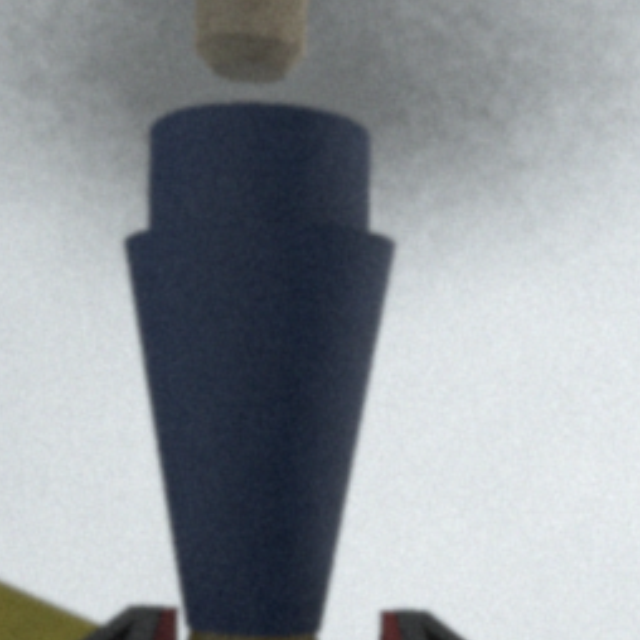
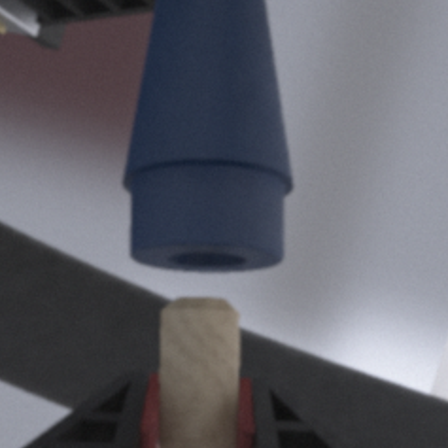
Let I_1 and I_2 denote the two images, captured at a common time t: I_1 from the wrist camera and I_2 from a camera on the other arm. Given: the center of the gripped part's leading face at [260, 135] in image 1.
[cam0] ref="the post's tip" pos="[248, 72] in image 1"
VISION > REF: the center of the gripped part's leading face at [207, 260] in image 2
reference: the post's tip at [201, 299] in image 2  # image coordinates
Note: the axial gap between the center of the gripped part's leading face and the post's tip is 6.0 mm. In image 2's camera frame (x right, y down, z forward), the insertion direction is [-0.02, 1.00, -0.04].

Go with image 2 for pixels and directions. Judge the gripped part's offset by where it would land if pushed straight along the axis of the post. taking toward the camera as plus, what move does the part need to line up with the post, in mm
+1.4 mm
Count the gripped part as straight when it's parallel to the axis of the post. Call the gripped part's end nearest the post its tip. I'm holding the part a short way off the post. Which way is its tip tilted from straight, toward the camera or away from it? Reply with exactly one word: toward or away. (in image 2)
toward
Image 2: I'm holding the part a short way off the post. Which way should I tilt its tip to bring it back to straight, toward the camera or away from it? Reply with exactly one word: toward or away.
away
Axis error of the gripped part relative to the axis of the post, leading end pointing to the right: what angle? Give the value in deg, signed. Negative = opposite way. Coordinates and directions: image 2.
0
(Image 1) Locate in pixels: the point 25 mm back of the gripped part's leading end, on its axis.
[256, 380]
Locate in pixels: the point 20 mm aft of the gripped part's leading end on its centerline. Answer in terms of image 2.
[209, 130]
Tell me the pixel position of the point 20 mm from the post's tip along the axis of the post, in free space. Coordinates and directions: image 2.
[203, 165]
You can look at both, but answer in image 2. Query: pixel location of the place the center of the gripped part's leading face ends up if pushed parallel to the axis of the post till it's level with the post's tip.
[206, 300]
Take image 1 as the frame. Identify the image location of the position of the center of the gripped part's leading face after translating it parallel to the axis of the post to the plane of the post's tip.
[263, 74]
